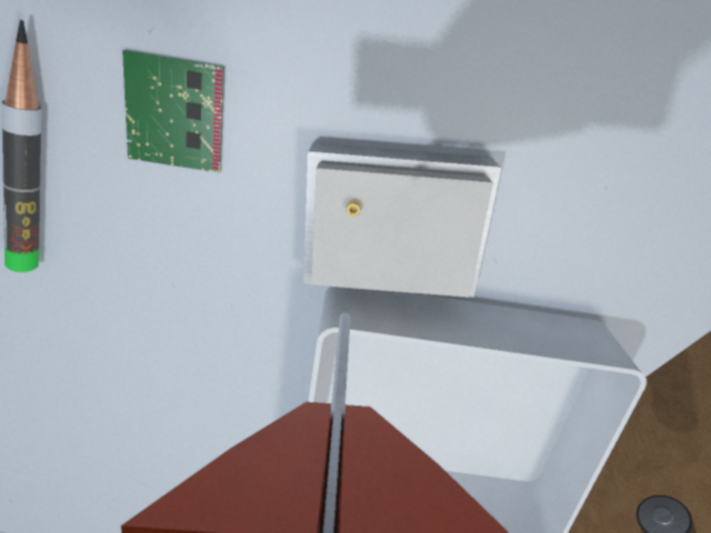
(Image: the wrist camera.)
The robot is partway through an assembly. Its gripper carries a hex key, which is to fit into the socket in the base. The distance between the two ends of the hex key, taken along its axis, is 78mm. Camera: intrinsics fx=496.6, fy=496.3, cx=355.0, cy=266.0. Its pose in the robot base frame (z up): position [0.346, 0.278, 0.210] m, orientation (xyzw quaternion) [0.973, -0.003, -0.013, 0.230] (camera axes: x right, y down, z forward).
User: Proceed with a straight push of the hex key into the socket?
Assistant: Yes. It's lined up and straight, so guide it straight in.
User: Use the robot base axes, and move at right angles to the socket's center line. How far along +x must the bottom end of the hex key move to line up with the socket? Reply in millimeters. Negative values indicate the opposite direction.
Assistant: -0.2
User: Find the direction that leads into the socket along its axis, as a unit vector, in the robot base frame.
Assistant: [0.00, 0.00, -1.00]
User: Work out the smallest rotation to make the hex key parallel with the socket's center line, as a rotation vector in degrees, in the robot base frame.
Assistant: [0, 0, 0]
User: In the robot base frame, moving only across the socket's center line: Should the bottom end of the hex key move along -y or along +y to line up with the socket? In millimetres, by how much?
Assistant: 0.0 mm
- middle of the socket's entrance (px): (353, 210)
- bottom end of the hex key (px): (345, 316)
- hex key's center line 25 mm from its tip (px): (341, 370)
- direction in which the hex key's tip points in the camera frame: [0.02, -0.45, 0.89]
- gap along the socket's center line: 89.6 mm
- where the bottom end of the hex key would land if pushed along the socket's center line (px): (353, 210)
